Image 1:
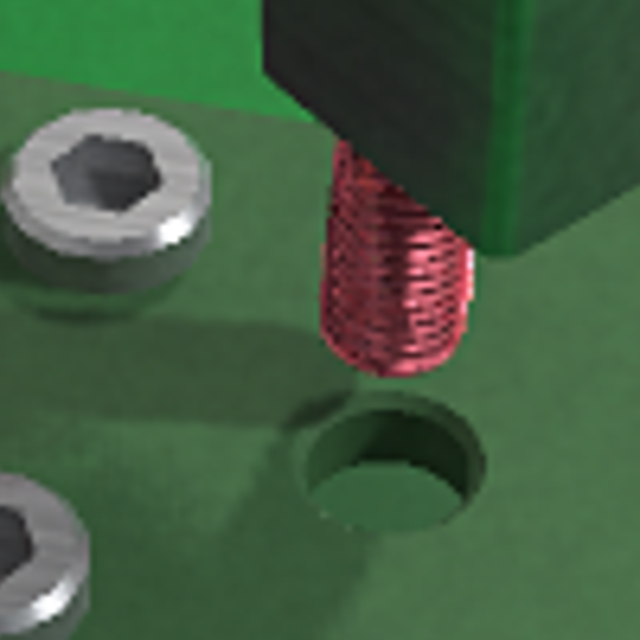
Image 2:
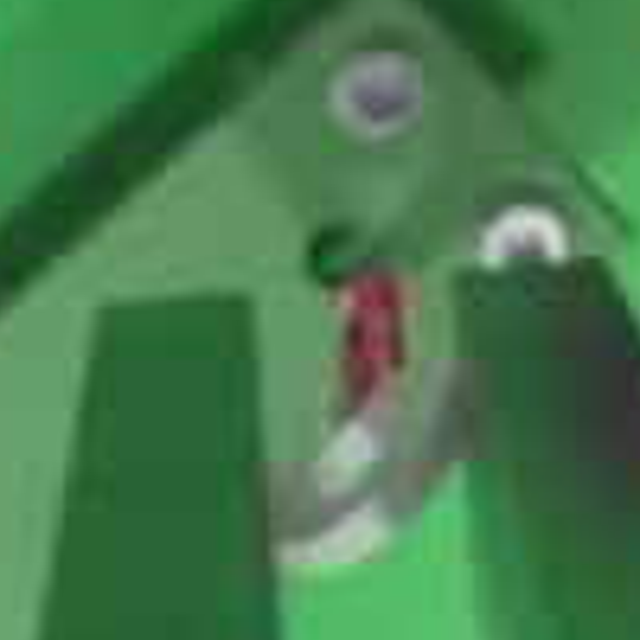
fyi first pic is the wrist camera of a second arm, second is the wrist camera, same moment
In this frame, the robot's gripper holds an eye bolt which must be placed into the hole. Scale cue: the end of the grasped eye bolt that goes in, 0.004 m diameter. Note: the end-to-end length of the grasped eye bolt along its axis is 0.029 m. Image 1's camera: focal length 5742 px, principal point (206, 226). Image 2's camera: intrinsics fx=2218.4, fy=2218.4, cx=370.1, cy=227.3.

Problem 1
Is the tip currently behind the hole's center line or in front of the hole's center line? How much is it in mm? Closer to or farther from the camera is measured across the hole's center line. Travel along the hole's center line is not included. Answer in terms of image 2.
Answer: Behind, 1.8 mm
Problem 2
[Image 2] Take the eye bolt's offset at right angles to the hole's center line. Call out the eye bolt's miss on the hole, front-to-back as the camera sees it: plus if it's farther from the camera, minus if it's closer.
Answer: +1.8 mm
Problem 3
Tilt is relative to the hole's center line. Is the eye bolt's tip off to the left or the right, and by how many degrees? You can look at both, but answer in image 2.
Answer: The right, 4°
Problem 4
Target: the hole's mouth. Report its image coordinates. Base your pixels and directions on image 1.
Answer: (388, 462)
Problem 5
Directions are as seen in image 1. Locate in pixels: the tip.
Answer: (390, 325)
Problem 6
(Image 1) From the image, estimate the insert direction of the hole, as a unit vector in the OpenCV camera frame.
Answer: [-0.01, 0.70, 0.71]
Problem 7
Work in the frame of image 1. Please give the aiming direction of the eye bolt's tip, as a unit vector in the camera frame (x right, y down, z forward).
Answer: [-0.06, 0.66, 0.75]
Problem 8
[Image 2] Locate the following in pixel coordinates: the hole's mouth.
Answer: (340, 257)
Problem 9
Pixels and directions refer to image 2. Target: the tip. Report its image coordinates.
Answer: (376, 294)
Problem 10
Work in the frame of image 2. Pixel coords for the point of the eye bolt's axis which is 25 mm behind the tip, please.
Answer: (366, 491)
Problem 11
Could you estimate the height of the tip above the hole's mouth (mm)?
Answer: 2.4 mm
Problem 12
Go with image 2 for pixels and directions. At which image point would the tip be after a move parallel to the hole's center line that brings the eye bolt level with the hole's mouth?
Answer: (374, 279)
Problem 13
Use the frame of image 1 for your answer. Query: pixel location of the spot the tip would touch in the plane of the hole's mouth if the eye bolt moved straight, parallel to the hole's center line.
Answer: (387, 386)
